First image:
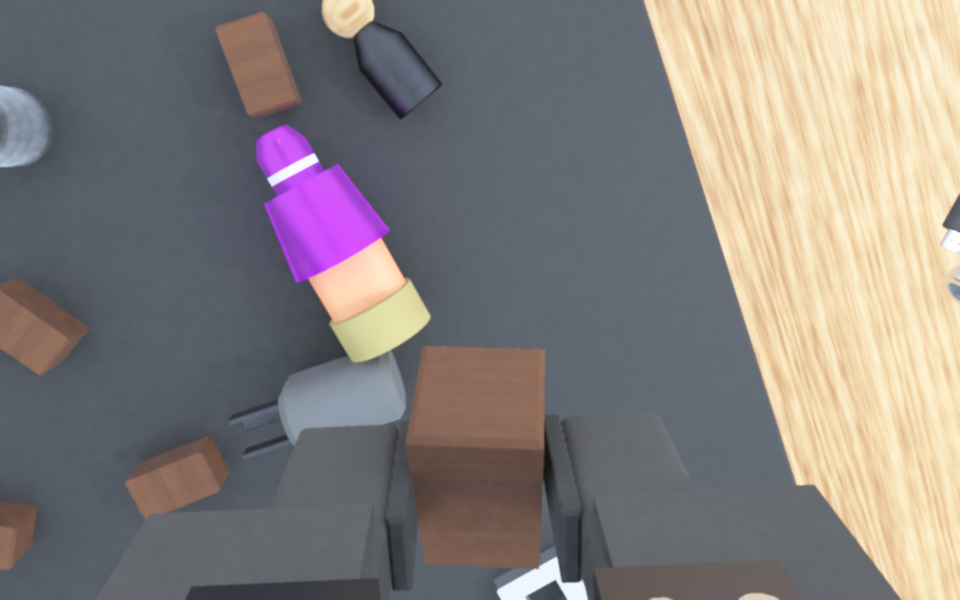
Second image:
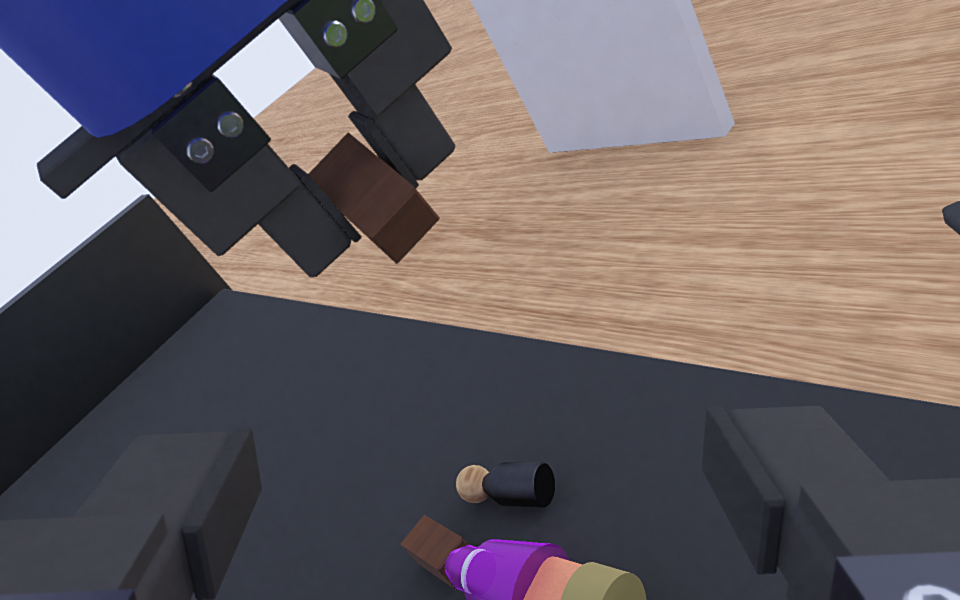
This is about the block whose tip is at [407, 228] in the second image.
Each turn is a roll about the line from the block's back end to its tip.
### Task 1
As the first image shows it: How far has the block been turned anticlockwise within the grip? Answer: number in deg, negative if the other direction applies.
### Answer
-6
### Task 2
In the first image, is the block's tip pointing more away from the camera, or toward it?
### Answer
Away
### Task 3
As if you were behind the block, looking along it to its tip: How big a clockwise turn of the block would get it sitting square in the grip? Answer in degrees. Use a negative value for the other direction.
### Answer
-6
